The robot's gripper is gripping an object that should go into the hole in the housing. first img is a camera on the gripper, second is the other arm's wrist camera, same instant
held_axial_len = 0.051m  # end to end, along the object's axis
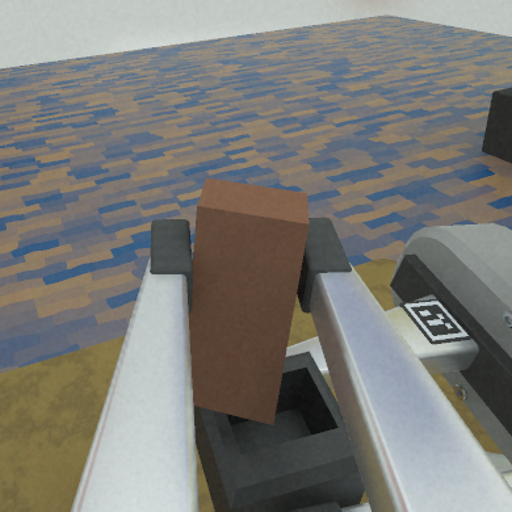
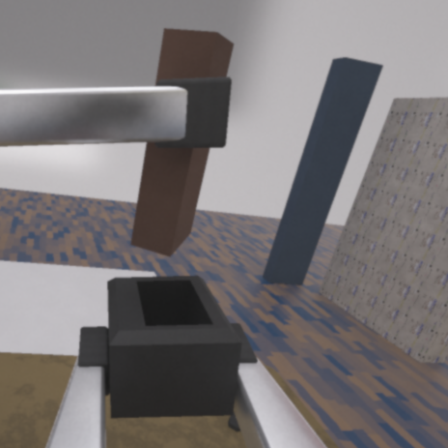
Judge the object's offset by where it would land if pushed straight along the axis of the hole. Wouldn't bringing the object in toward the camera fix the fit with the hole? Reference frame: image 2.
Yes
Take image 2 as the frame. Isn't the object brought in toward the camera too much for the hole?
No
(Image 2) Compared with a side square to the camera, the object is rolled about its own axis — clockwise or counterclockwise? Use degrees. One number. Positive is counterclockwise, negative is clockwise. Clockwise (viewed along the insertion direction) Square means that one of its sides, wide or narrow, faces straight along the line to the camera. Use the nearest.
-15
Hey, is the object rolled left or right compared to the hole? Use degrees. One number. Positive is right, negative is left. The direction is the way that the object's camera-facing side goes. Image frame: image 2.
-27
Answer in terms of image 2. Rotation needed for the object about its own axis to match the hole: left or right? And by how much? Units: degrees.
27° right
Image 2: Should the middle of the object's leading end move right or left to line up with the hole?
right
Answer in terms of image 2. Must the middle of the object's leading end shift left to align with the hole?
no
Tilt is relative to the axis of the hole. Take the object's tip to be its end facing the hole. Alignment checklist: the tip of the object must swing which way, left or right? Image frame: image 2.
right
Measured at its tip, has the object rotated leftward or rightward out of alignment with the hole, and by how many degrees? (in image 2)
Leftward, 8°
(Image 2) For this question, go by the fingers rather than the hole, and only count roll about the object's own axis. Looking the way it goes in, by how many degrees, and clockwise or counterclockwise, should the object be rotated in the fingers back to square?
It should be rotated 13° counterclockwise back to square.
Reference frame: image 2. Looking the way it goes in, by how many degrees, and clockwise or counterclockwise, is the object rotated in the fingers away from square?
It's rotated 13° clockwise away from square.
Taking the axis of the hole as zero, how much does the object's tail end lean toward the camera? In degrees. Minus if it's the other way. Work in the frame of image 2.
+4
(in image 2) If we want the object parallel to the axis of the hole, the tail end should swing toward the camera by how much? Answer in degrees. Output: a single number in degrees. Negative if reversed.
-4
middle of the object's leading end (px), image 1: (229, 391)
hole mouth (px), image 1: (276, 407)
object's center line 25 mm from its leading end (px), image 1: (240, 306)
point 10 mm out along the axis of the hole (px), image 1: (280, 383)
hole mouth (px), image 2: (170, 300)
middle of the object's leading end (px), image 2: (162, 238)
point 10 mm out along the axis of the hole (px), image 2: (171, 266)
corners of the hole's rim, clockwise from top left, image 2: (136, 281), (190, 280), (213, 324), (145, 326)
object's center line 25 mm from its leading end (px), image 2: (179, 152)
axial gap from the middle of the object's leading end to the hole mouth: 13 mm
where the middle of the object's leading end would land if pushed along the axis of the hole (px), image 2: (160, 279)
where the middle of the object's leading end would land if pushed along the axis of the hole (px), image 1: (226, 423)
